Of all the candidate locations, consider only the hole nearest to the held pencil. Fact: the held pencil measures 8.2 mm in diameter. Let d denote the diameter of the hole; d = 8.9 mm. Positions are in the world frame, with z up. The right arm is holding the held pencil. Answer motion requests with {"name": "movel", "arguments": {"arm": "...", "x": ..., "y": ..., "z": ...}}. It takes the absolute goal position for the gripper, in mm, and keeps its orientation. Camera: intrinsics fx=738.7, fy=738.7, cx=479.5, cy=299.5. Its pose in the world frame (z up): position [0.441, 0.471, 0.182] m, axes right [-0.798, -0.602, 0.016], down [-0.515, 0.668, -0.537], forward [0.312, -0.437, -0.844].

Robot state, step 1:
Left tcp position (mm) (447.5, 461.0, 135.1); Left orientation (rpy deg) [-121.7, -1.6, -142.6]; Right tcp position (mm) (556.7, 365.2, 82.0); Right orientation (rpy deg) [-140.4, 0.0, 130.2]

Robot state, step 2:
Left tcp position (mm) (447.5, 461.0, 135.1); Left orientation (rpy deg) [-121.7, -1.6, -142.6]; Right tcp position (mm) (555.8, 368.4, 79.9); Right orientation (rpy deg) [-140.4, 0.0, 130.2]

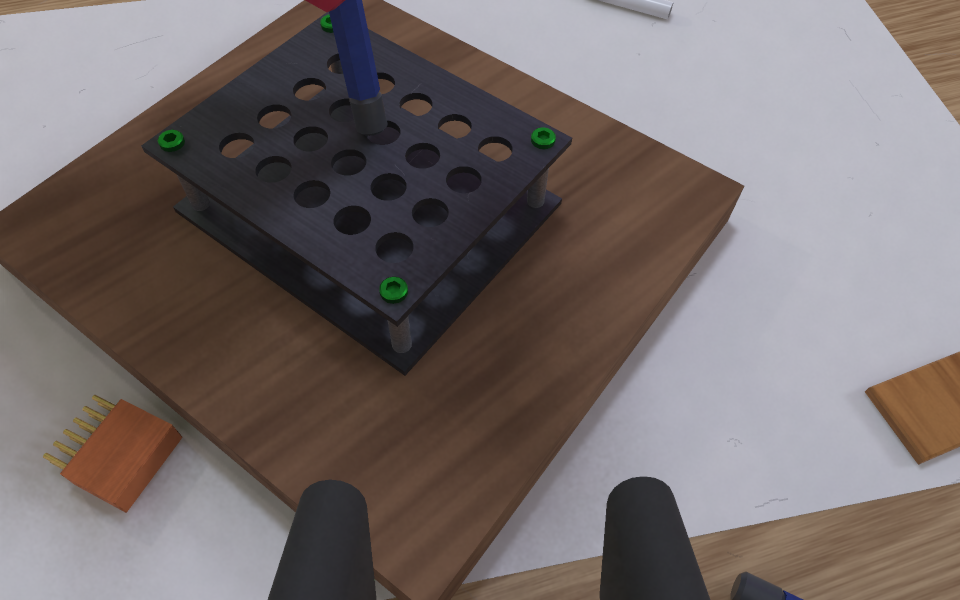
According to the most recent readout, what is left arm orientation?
[-121.7, -1.6, -142.6]
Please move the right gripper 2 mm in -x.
{"name": "movel", "arguments": {"arm": "right", "x": 553.8, "y": 368.4, "z": 79.9}}
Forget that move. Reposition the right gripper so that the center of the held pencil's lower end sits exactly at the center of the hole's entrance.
{"name": "movel", "arguments": {"arm": "right", "x": 553.9, "y": 366.6, "z": 78.8}}
